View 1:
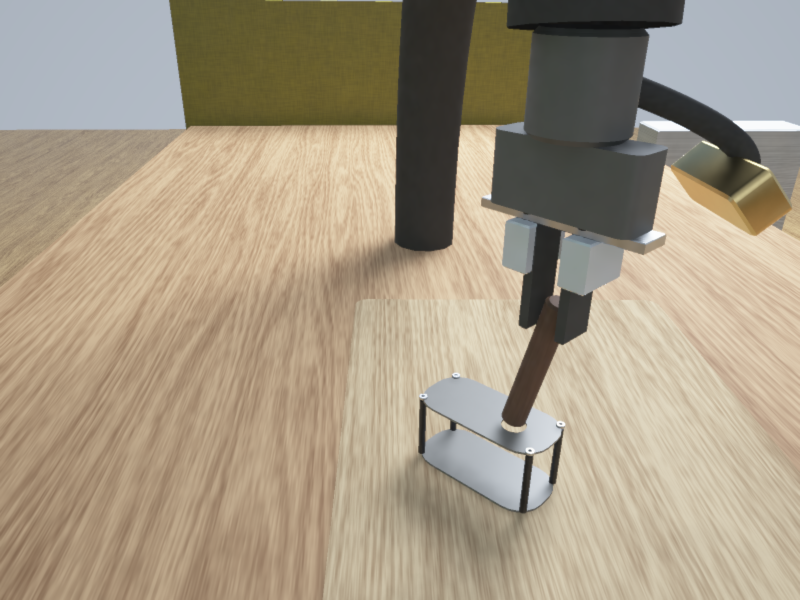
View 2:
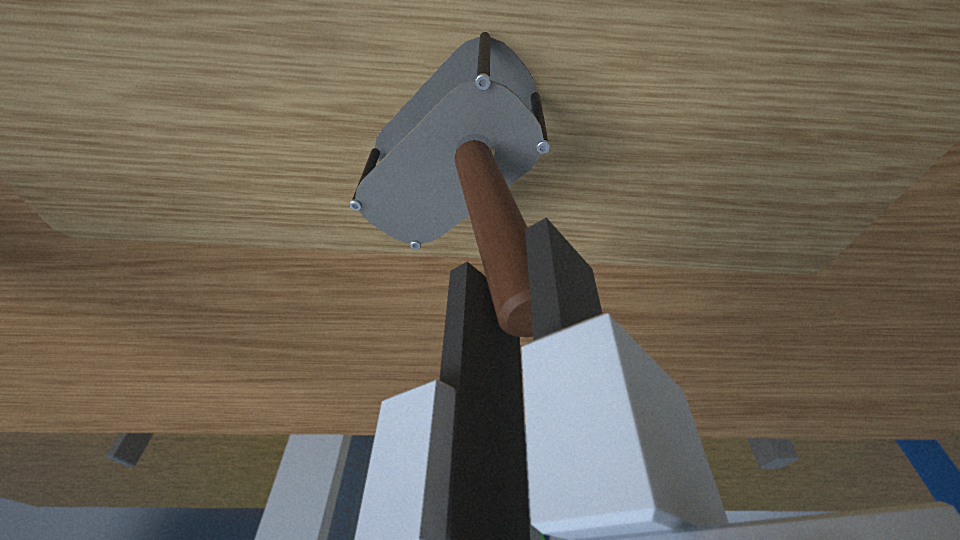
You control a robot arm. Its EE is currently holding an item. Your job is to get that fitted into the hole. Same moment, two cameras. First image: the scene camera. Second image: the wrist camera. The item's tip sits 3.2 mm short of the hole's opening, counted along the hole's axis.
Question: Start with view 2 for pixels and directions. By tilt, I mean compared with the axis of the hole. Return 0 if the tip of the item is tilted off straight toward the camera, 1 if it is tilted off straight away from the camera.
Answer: 1
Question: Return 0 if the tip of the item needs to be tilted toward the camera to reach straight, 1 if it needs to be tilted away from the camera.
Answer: 0
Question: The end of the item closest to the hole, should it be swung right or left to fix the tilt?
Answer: It should be swung right.
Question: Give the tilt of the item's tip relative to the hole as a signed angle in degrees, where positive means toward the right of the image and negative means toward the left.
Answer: -10°
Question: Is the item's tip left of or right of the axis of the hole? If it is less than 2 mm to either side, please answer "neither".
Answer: neither
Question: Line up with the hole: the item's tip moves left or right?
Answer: right
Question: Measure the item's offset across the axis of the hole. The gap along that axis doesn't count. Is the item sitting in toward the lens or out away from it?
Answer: out
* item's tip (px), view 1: (512, 419)
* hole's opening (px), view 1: (514, 424)
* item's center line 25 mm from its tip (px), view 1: (524, 391)
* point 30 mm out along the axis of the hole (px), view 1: (518, 385)
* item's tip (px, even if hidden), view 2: (473, 157)
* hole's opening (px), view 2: (475, 151)
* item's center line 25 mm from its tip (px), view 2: (482, 184)
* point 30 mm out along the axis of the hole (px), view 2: (472, 195)
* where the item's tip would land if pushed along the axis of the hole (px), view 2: (473, 153)
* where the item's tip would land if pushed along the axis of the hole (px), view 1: (512, 423)
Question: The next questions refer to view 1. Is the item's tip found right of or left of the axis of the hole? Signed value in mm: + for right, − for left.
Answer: -1
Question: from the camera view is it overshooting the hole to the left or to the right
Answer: to the left
